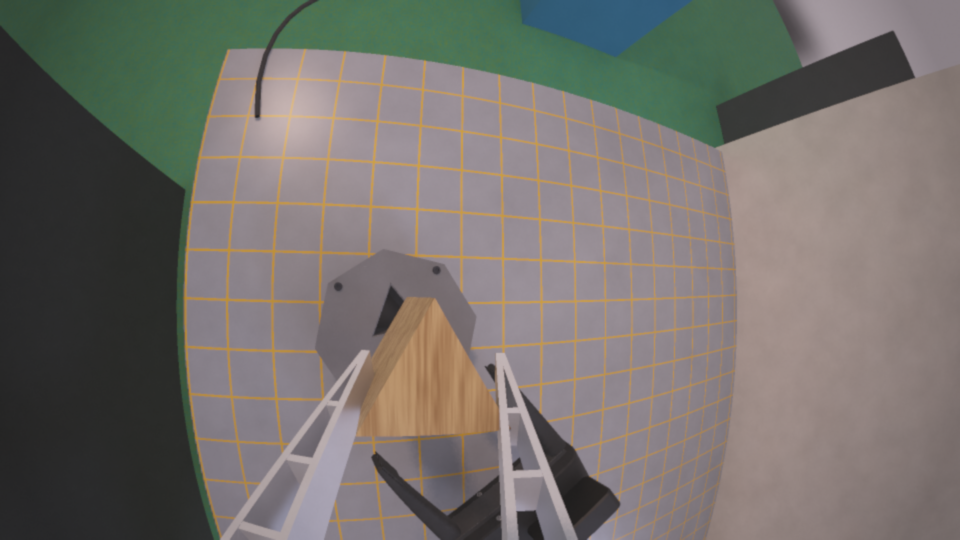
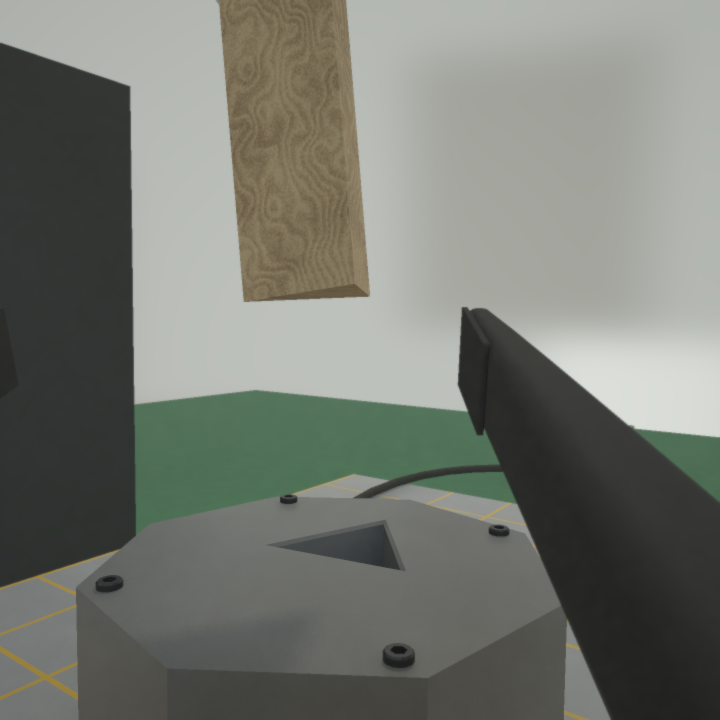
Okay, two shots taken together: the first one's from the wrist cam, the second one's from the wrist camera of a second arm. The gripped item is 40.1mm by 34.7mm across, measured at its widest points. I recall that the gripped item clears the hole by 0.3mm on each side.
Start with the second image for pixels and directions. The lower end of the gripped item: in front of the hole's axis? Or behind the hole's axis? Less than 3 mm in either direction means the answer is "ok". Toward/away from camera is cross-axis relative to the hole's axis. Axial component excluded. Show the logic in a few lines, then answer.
Tip at x=322, y=294, hole at x=352, y=543
Gap along the axis ≈ 73.5 mm
Pushed straight in, it lands at x=321, y=548
Its miss has a component of 5.3 px toward the viewer
Scale that way ≈ 1.19 px/mm
Offset = 5.3 / 1.19 = 4.5 mm
Answer: in front
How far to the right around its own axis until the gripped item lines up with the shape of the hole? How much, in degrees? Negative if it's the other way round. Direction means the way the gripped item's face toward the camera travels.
11
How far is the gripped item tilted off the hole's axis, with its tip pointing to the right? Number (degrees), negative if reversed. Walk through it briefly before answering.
Tip at x=322, y=294
50 mm back along its center line: x=308, y=118
If it were straight, that would be at x=324, y=114
The difference has a component of 15.9 px to the left
At about 3.57 px/mm, that's 15.9 / 3.57 = 4.5 mm
Its rear end leans asin(4.5 / 50) = 5° that way, so its tip points to the right
Answer: 5
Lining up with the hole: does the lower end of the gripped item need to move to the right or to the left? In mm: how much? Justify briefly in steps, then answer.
Tip at x=322, y=294, hole at x=352, y=543
Gap along the axis ≈ 73.5 mm
Pushed straight in, it lands at x=321, y=548
Its miss has a component of 30.7 px to the left
Scale that way ≈ 3.4 px/mm
Offset = 30.7 / 3.4 = 9.0 mm
Answer: 9.0 mm right
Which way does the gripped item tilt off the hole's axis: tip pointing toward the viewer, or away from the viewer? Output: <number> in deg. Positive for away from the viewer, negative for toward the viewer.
-4
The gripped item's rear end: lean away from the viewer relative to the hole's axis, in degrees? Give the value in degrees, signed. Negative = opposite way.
4
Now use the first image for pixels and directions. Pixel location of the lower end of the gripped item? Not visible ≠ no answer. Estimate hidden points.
x=406, y=337
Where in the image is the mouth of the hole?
x=396, y=315
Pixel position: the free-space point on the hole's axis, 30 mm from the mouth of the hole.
x=402, y=317
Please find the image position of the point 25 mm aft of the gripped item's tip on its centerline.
x=409, y=343
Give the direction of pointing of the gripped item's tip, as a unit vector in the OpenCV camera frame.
[-0.25, 0.07, 0.96]
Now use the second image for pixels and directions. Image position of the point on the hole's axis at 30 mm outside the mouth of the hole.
x=352, y=443
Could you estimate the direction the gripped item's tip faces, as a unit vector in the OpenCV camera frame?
[0.08, 1.00, 0.01]
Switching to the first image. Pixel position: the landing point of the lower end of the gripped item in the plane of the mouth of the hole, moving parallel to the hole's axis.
x=390, y=327
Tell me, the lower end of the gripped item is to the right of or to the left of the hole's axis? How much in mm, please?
4.4 mm left
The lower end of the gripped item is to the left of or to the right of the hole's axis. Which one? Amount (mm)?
4.4 mm left
